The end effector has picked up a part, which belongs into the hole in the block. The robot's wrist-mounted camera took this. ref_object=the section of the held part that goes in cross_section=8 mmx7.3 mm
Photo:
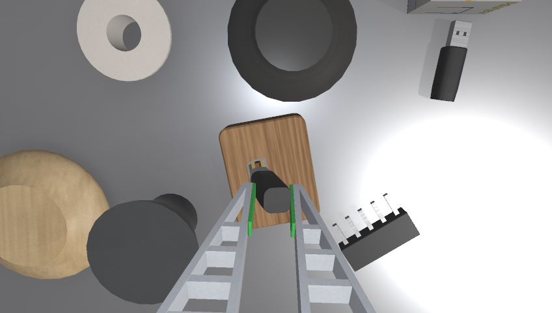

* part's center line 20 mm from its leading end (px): [267, 187]
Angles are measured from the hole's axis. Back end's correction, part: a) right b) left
b
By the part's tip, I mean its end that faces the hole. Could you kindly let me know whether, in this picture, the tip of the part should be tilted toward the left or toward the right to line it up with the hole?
The tip should be tilted toward the right.
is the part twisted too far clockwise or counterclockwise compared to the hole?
clockwise
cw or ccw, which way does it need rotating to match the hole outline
ccw
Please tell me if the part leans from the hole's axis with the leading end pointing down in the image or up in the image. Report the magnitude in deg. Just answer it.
1° down
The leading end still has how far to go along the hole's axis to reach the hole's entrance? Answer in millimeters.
Can't tell exactly when looking along the axis: probably 8 to 26 mm. A side view would help.
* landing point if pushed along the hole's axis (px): [259, 169]
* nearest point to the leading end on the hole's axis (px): [256, 175]
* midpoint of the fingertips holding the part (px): [272, 189]
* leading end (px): [258, 175]
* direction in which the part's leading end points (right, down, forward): [-0.24, -0.19, 0.95]
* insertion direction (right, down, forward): [0.00, -0.21, 0.98]
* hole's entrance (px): [257, 169]
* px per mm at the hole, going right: 2.0
